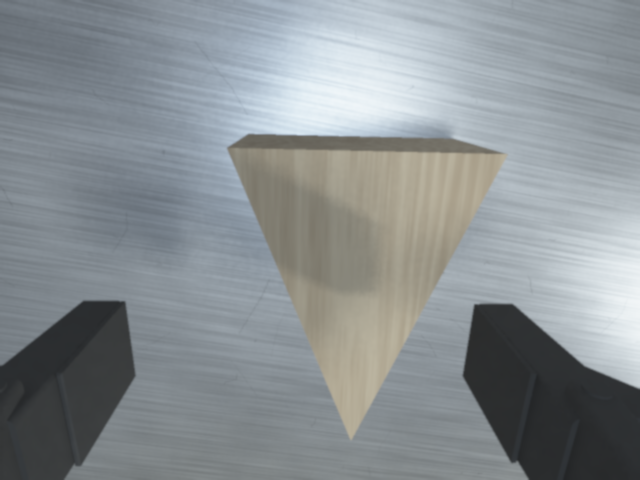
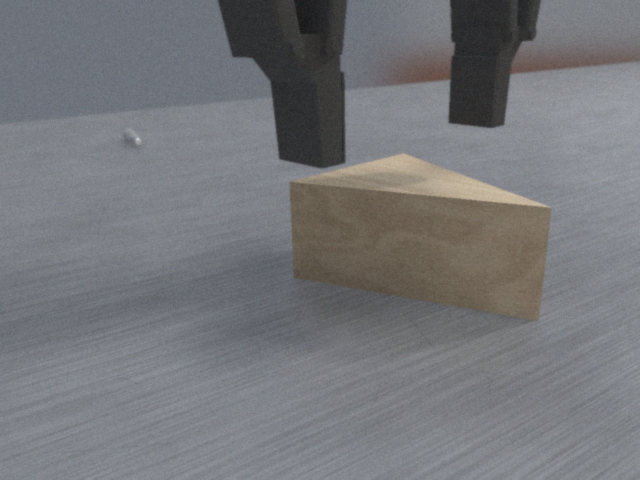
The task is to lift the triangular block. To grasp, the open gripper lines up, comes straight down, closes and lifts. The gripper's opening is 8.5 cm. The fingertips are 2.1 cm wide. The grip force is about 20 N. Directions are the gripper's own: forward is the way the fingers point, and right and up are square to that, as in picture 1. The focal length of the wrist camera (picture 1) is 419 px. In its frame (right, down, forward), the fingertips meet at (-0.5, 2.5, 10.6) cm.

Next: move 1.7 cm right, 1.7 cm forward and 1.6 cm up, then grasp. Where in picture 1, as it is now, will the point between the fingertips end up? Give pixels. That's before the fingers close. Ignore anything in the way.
(363, 258)

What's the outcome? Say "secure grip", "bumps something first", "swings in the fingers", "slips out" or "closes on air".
closes on air
